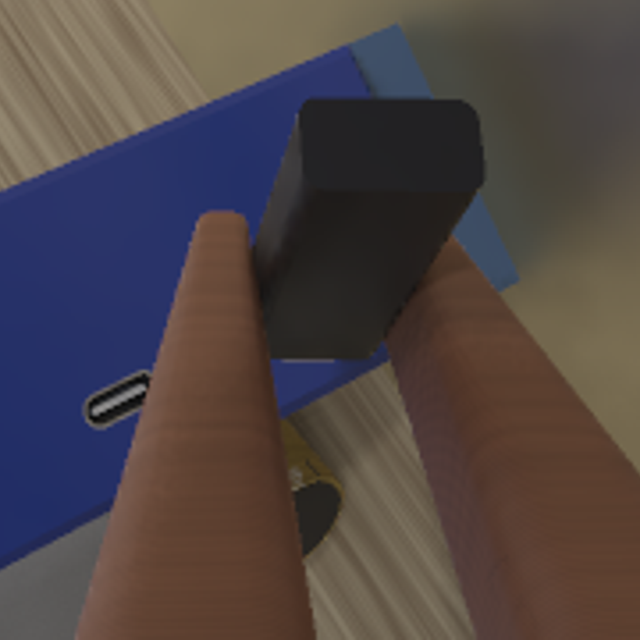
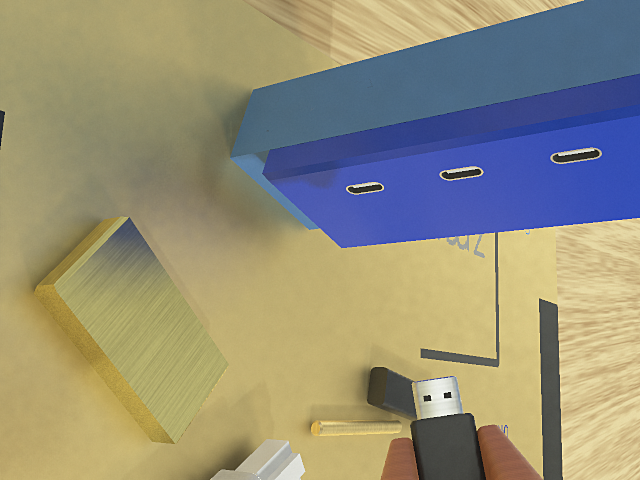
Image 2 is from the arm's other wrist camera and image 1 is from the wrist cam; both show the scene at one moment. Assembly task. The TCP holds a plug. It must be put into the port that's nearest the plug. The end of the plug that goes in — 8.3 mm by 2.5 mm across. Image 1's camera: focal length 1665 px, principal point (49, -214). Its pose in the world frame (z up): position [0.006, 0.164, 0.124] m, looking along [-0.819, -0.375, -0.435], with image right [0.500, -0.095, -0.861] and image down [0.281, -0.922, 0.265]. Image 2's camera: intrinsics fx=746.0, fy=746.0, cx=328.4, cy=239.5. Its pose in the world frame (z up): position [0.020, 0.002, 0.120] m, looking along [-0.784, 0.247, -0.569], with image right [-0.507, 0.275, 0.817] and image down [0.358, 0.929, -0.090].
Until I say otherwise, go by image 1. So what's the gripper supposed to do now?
Tilt the plug's rear end 13° down in the image and 17° away from the camera, pivoting on its tip. Turn it 27° counterclockwise, as seen from its rear end. Shift the plug 2 mm down in the image and 1 mm away from the camera. Then slide it straight in.
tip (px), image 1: (294, 346)
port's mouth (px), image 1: (121, 399)
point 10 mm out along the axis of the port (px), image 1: (156, 394)
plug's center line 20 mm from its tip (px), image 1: (327, 276)
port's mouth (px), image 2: (461, 173)
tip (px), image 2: (434, 379)
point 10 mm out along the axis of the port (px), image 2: (454, 214)
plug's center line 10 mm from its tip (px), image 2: (443, 435)
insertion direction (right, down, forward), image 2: [0.22, -0.87, 0.45]
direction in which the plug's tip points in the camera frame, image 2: [-0.13, -0.93, 0.34]
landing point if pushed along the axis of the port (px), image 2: (466, 180)
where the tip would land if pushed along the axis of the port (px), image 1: (112, 376)
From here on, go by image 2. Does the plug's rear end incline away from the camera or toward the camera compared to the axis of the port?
away
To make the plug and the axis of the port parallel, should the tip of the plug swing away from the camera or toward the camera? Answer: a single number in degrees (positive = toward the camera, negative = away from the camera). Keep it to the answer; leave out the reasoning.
-9
